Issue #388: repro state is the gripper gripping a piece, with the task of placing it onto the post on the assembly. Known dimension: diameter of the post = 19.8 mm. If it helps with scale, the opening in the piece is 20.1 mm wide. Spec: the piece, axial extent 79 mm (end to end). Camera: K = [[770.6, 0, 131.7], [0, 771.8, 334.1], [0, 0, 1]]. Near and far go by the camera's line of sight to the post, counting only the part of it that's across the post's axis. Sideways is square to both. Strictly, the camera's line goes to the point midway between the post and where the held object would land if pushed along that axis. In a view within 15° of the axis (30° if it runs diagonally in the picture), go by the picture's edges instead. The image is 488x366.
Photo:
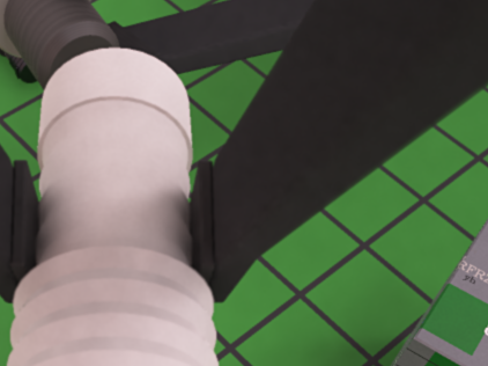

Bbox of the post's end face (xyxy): [50, 35, 115, 99]
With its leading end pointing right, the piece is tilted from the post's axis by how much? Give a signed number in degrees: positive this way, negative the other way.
23
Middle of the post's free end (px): (83, 68)
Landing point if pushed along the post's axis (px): (80, 62)
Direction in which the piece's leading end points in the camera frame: [-0.01, -0.83, 0.56]
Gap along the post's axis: 18 mm
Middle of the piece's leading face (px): (115, 111)
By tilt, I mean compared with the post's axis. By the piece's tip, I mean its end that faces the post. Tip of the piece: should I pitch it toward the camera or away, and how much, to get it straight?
Toward, 12°
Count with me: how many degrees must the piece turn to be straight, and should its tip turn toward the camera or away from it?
12 degrees, toward the camera.
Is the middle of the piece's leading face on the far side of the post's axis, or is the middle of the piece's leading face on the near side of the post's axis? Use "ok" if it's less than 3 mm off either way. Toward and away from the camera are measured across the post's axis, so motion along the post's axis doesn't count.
ok
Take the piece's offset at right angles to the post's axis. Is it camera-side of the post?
Yes.
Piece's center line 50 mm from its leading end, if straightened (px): (240, 284)
